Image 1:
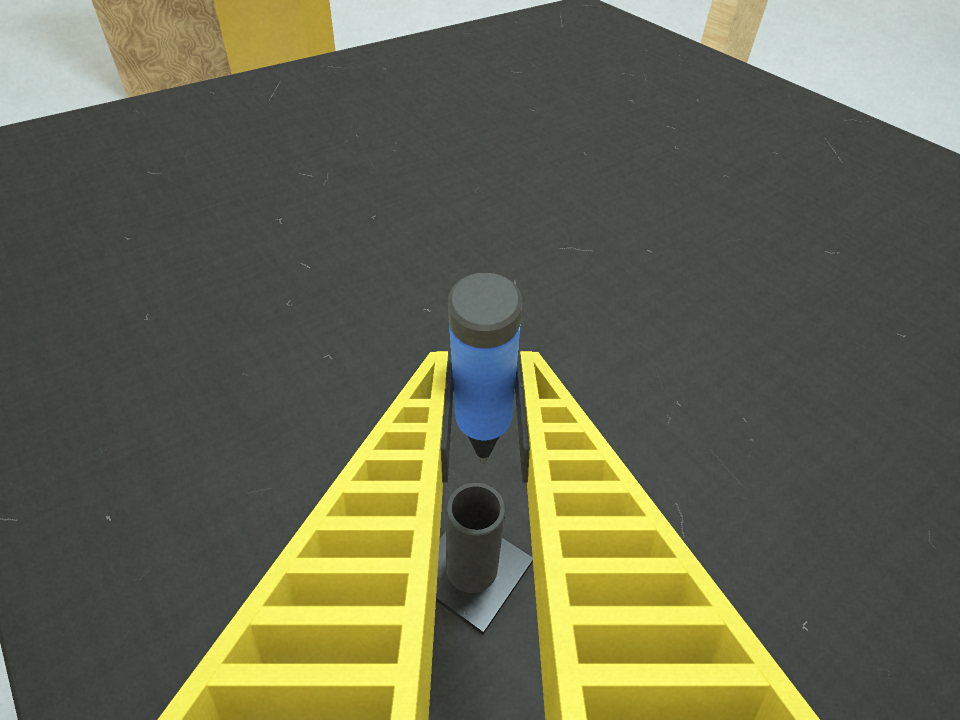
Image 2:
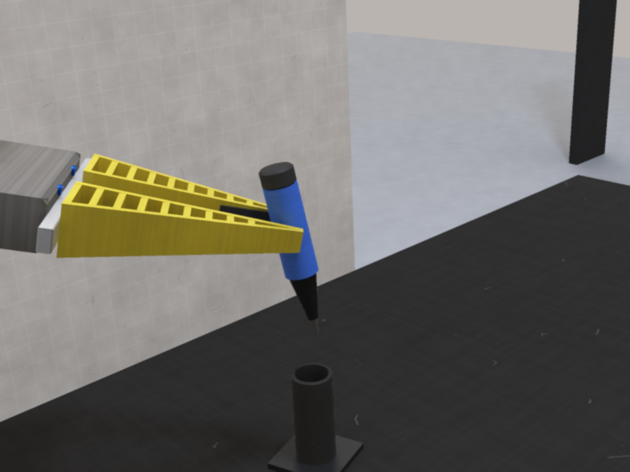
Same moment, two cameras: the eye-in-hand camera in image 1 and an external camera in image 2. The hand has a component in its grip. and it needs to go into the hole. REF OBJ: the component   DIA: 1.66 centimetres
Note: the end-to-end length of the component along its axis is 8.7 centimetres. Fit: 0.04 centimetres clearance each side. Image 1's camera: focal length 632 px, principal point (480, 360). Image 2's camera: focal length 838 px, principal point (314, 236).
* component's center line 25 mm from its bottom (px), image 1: (483, 427)
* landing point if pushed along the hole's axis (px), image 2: (319, 374)

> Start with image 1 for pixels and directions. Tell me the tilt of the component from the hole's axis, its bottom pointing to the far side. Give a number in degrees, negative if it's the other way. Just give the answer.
9.9

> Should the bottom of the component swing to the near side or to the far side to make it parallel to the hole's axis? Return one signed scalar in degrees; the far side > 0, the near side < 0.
-9.9
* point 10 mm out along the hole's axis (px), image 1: (477, 492)
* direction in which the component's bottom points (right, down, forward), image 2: [0.22, 0.92, 0.33]
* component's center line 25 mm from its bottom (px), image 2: (305, 287)
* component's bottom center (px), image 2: (316, 332)
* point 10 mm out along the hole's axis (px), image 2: (310, 355)
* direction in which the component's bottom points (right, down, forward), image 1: [0.00, 0.55, 0.83]
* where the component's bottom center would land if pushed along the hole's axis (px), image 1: (480, 498)
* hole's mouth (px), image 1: (476, 507)

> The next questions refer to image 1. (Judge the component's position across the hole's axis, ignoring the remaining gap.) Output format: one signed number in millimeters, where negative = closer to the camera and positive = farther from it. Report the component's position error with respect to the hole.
4

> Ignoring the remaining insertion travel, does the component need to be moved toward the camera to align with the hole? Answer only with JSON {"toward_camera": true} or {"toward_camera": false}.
{"toward_camera": true}
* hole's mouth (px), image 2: (311, 373)

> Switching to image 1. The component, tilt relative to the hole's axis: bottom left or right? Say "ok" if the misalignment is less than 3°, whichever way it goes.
ok

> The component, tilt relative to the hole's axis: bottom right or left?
right
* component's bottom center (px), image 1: (483, 461)
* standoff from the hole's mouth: 24 mm
